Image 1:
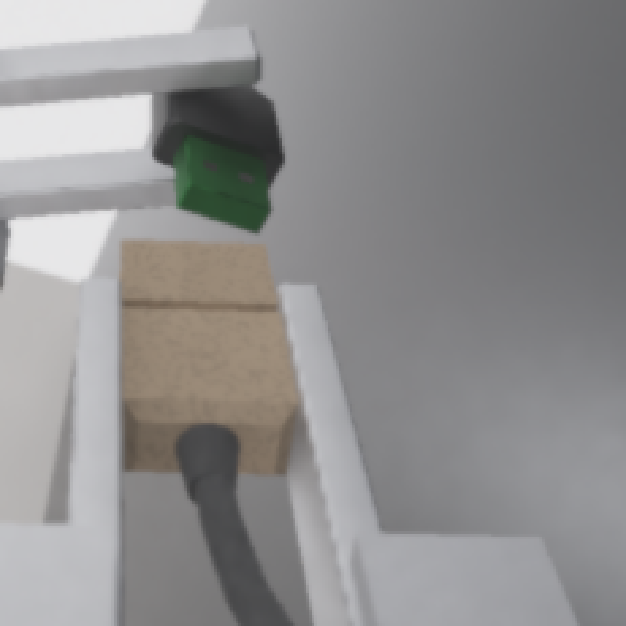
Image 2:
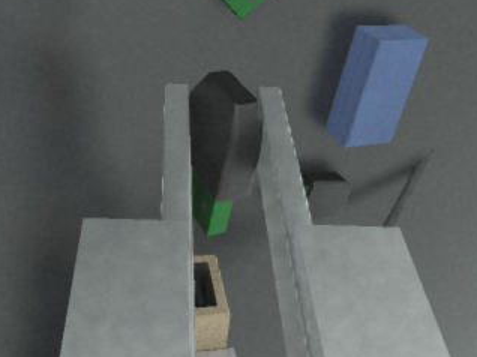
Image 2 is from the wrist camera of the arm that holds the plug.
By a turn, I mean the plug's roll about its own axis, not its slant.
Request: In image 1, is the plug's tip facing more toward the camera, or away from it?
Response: toward
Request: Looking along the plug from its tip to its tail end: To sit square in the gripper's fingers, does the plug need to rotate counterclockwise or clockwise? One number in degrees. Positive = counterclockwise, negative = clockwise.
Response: 27
